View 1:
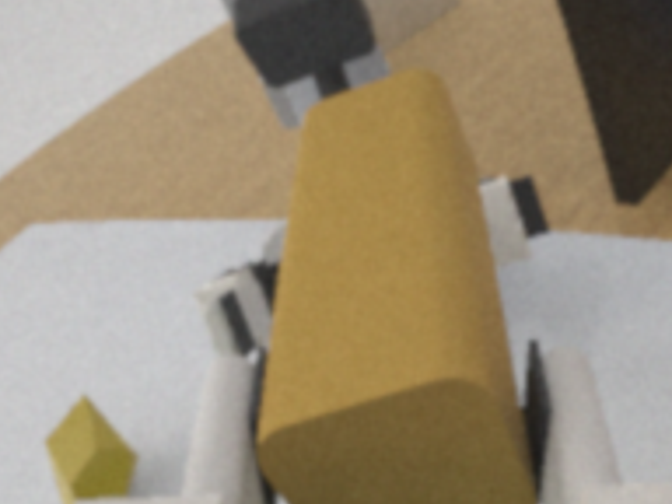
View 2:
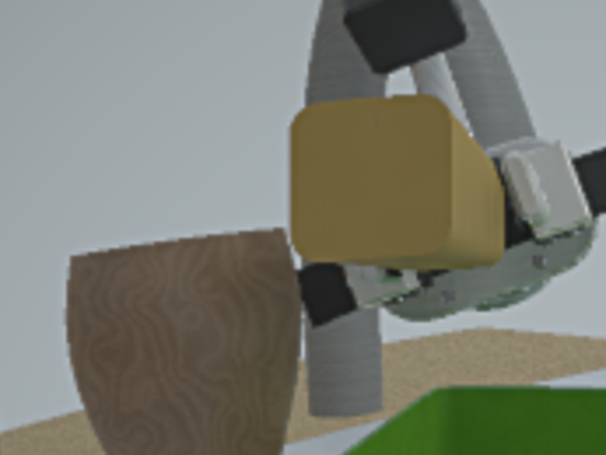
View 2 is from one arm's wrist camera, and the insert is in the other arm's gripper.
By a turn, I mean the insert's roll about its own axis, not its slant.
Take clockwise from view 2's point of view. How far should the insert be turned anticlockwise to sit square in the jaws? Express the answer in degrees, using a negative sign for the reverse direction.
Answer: 20
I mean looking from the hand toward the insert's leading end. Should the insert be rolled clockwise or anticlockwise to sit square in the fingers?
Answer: Clockwise
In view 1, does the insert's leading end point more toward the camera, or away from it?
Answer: Away
